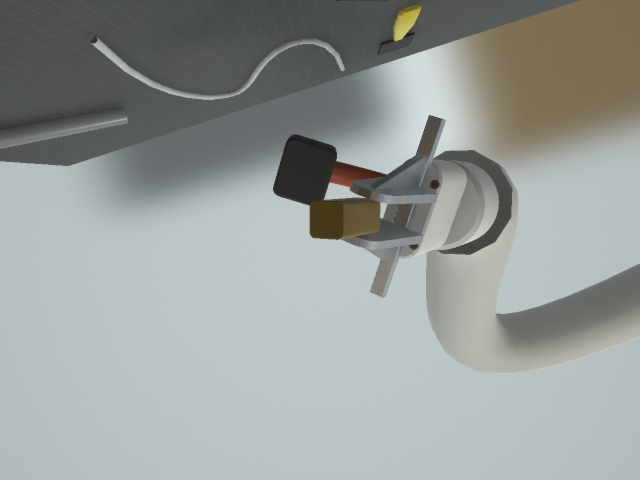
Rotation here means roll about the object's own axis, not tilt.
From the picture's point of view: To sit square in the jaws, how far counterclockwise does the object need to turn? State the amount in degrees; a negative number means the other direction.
-18

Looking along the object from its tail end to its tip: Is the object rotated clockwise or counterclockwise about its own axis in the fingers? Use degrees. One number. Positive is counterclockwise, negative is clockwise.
-18

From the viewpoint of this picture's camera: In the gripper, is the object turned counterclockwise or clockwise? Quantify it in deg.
18 degrees counterclockwise
